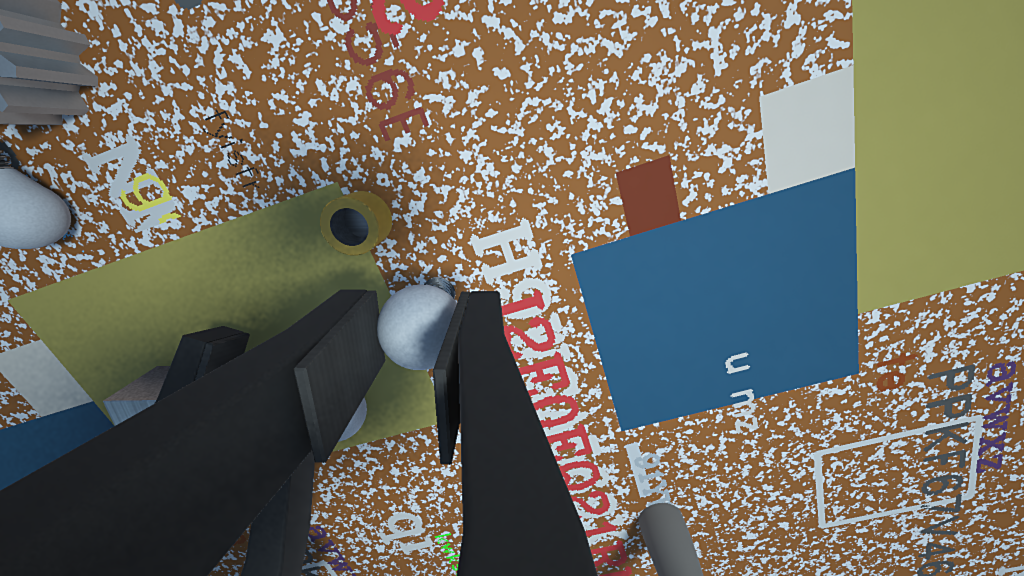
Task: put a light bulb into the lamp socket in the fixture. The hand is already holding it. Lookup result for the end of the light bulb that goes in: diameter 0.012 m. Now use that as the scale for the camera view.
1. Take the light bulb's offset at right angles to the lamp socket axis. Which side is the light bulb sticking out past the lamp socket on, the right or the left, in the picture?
right
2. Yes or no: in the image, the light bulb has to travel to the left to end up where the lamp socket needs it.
Yes
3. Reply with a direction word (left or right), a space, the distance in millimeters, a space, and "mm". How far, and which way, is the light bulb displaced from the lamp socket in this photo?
right 30.7 mm
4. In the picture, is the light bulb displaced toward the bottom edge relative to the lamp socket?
Yes
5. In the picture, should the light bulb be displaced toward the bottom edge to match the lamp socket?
No
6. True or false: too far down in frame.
True
